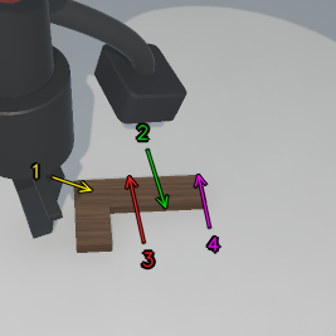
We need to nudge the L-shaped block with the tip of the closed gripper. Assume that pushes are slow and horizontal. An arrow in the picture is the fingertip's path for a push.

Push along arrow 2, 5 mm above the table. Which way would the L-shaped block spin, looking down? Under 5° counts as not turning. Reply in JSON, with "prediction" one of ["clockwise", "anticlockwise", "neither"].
{"prediction": "clockwise"}
